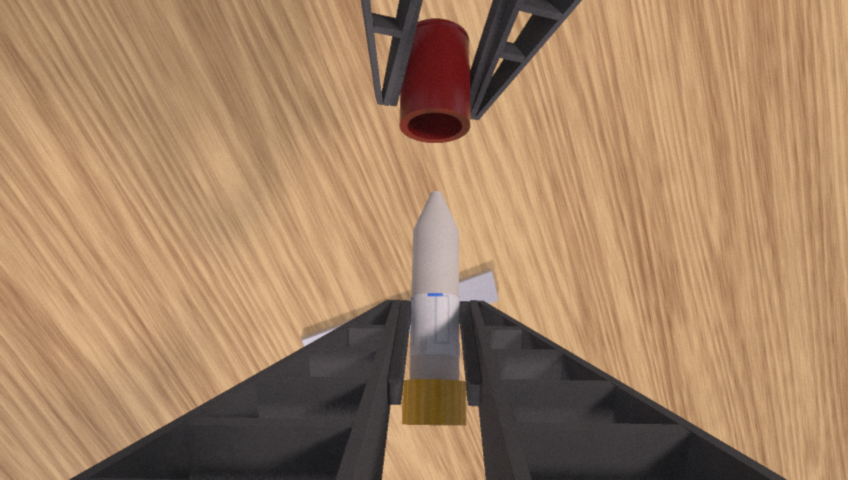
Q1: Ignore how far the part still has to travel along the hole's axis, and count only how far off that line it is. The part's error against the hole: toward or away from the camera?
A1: Toward
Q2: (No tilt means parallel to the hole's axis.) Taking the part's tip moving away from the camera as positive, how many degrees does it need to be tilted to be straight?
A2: -3°
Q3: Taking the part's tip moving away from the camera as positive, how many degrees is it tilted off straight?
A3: 3°
